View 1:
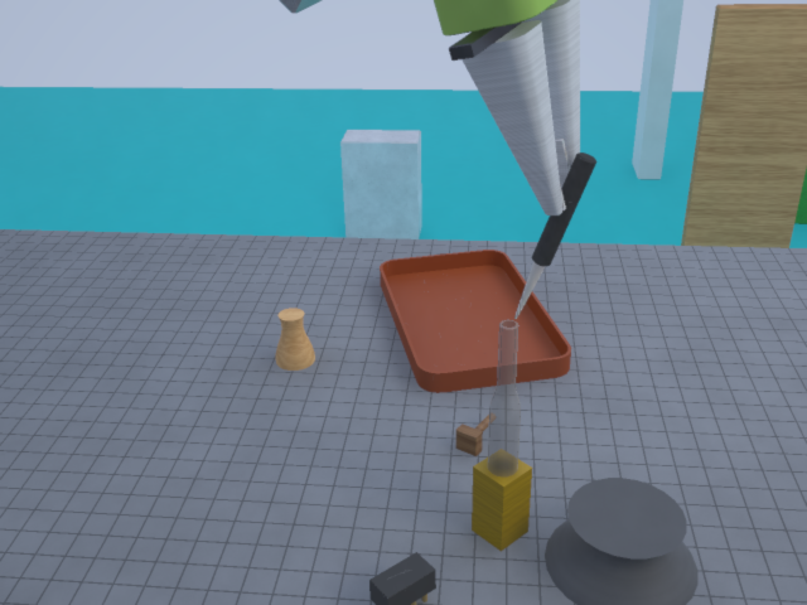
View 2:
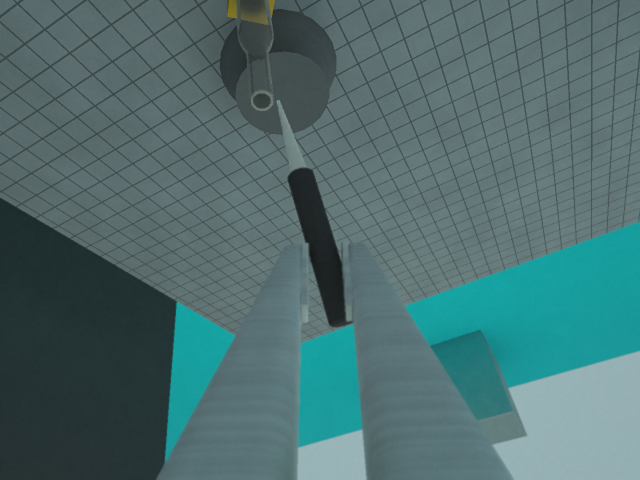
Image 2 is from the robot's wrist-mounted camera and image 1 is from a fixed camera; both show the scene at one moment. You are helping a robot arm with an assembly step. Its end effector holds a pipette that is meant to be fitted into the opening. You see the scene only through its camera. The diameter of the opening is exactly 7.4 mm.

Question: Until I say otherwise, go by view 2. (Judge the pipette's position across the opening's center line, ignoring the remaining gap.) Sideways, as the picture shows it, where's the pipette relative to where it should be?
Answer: Too far right
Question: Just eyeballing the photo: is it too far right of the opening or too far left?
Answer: It's too far right.
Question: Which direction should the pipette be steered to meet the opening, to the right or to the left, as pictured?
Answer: It should be steered to the left.
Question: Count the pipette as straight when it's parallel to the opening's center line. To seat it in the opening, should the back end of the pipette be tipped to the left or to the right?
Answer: left
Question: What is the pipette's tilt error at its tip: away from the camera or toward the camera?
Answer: The tip is off by 16.8° toward the camera.
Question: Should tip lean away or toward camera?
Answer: away
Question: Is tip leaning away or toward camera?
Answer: toward
